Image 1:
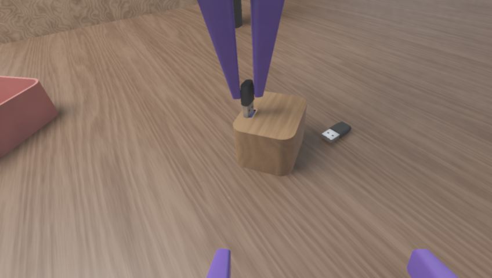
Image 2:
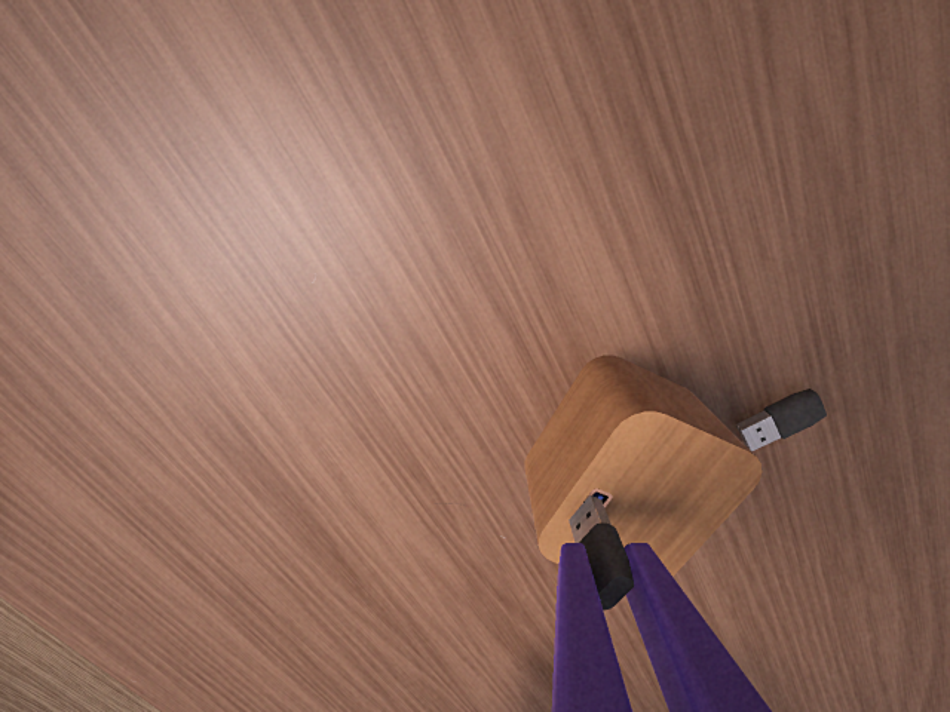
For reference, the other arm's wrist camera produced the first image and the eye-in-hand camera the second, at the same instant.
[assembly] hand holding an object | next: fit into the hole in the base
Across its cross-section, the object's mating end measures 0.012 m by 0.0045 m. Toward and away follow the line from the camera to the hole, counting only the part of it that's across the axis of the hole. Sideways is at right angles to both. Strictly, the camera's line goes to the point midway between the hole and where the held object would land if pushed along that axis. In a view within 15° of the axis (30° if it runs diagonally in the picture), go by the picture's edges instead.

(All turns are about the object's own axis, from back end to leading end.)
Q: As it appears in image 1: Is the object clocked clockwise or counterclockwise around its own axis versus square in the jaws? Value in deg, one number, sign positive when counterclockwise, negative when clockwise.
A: -30

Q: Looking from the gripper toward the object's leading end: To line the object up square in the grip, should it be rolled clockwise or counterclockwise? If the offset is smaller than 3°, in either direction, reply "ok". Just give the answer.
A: Counterclockwise

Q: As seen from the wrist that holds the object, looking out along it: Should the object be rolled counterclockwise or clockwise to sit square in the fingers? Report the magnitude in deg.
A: Counterclockwise, 30°
